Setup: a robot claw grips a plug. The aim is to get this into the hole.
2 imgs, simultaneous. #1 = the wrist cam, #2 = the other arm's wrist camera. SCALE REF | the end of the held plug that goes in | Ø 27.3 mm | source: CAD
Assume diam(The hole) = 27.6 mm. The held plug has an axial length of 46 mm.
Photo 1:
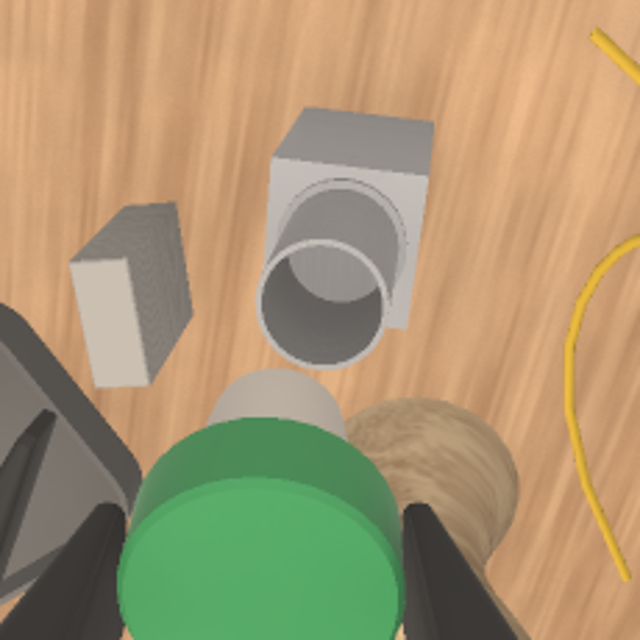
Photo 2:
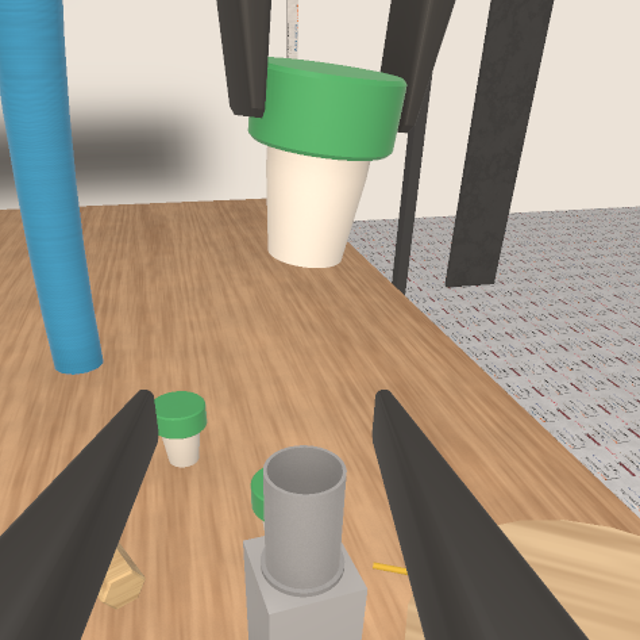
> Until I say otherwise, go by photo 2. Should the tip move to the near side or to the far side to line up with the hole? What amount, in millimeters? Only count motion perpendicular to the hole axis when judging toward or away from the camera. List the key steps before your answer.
Photo 2: tip at [304, 253], hole at [304, 469]
Photo 1: tip at [277, 428], hole at [321, 306]
Let g be the gap along the axis, d the offset away from photo 2's camera, and s the offset to the right in photo 2
s ≈ -1.5 mm
In photo 2 it looks 63.2 mm out along the axis: 0.79 g + 0.61 d = 63.2
In photo 1 it looks 20.6 mm out along the axis: 0.33 g - 0.93 d + 0.13 s = 20.6
Solving: g = 76.3 mm, d = 4.7 mm
So: Near side, 4.7 mm
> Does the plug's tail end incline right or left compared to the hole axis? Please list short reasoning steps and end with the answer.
Tip at [304, 253]
30 mm back along its center line: [320, 141]
If it were straight, that would be at [307, 139]
The difference has a component of 13.4 px right
At about 3.8 px/mm, that's 13.4 / 3.8 = 3.5 mm
Its tail end leans asin(3.5 / 30) = 7° that way, so its tip points left
So: Right
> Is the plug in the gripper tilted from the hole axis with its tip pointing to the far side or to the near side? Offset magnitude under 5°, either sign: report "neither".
neither
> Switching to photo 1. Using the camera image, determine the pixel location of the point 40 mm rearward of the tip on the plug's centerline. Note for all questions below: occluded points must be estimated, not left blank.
[263, 575]
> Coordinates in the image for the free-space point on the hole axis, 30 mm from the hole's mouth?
[306, 355]
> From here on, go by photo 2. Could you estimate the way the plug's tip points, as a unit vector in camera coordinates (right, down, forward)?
[-0.12, 0.80, 0.59]
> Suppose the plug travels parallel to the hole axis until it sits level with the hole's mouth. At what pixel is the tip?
[300, 461]
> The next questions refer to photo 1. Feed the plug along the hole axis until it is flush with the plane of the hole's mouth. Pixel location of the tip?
[324, 285]
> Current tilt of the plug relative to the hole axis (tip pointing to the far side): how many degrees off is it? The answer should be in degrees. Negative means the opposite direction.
-3
